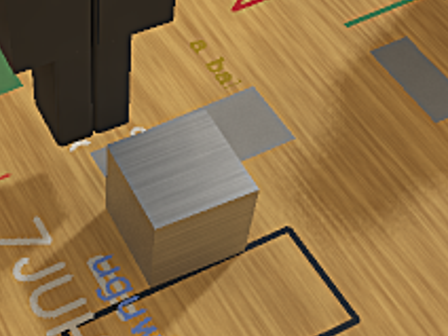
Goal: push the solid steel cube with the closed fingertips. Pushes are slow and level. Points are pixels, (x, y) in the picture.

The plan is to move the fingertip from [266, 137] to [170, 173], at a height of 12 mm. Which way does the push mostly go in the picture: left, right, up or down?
left

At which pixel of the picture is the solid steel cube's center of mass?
[177, 199]

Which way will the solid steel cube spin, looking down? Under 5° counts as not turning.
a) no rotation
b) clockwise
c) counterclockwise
c
